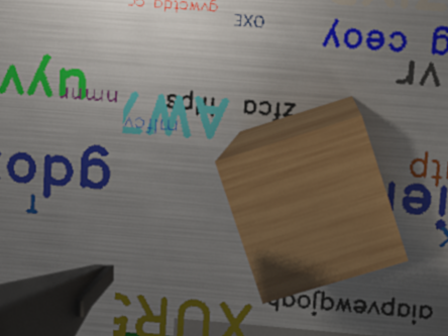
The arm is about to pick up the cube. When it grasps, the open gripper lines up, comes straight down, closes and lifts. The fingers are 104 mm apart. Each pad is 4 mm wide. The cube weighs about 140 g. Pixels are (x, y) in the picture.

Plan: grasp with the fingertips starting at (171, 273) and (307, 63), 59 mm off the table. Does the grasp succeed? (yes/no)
no
